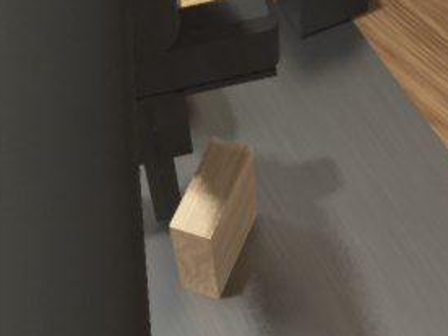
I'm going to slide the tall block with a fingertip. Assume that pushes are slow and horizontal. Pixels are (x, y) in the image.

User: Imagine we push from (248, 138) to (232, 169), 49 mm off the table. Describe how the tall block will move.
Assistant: It slides along with almost no turn.
